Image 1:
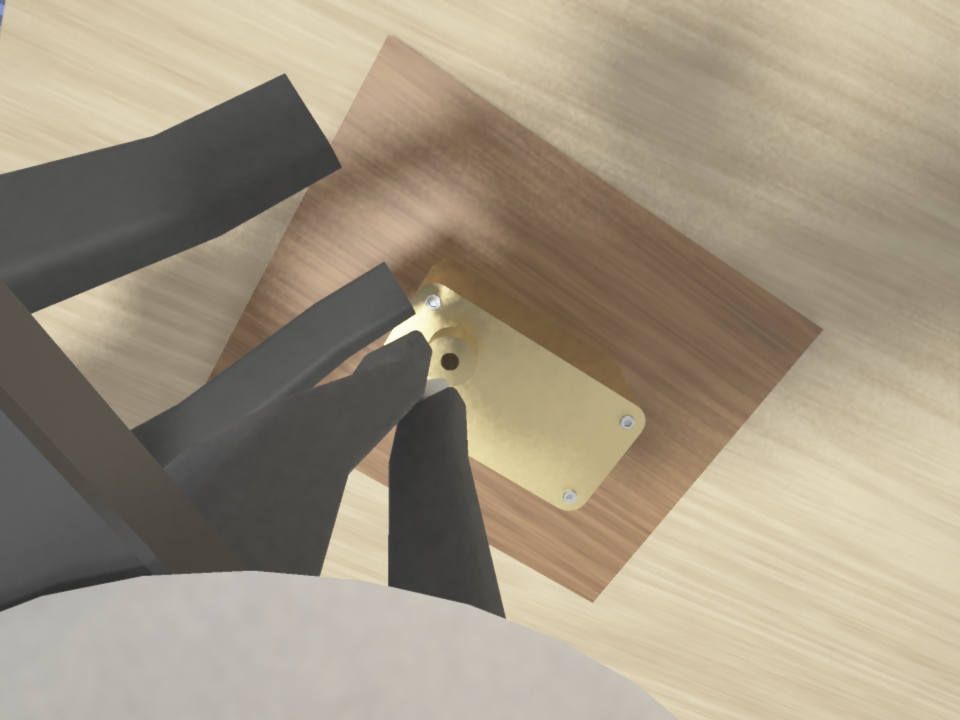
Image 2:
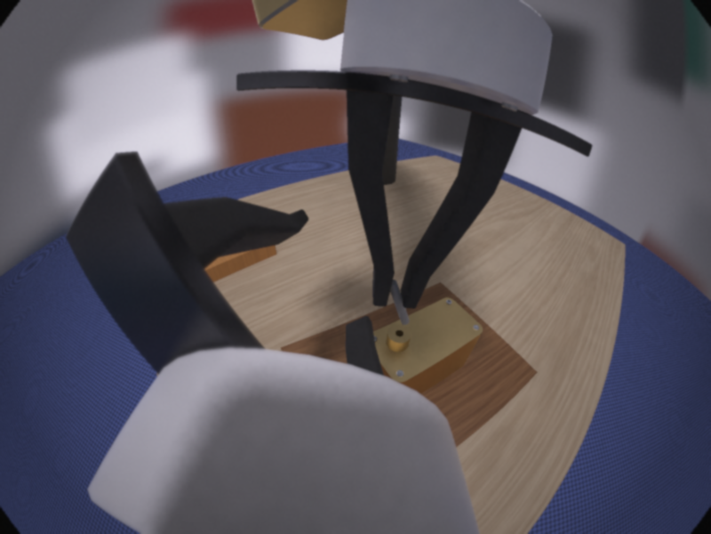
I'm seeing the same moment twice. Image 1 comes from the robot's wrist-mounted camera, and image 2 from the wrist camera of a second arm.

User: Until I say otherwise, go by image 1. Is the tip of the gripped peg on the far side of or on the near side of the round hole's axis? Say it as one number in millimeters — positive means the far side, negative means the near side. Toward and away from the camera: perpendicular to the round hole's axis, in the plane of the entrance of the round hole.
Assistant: +2.6
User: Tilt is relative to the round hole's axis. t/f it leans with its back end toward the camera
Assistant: true
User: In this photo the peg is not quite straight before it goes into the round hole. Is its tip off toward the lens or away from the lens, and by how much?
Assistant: Away from the lens, 15°
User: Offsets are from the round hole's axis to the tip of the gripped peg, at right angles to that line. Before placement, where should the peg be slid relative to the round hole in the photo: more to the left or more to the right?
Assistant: It should be slid more to the right.
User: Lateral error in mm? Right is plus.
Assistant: -0.6 mm
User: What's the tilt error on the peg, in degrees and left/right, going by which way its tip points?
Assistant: 13° right
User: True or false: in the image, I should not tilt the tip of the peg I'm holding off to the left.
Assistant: False
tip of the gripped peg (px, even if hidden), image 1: (440, 387)
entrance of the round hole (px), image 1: (449, 361)
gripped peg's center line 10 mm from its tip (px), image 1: (429, 389)
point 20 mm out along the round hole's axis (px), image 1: (443, 388)
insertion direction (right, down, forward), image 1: [0.03, -0.31, 0.95]
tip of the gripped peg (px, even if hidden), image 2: (405, 322)
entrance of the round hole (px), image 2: (399, 333)
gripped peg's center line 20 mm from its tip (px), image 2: (397, 298)
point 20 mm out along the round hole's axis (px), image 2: (404, 310)
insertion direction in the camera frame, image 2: [-0.01, 0.79, 0.61]
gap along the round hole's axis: 13.1 mm
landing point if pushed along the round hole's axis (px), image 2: (402, 336)
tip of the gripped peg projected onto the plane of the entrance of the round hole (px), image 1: (445, 370)
